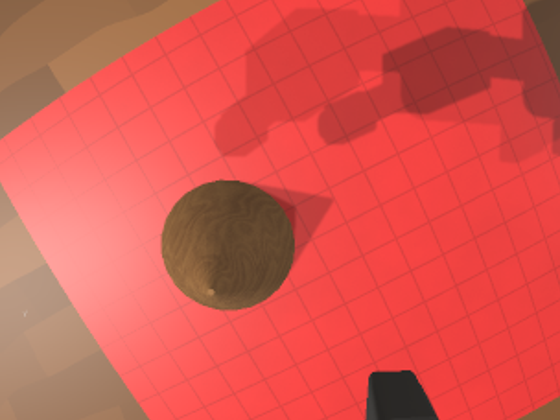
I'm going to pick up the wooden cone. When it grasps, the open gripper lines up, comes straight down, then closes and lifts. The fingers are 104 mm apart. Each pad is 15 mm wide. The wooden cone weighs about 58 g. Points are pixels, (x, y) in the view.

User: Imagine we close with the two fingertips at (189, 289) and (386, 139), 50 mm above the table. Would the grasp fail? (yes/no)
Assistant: no
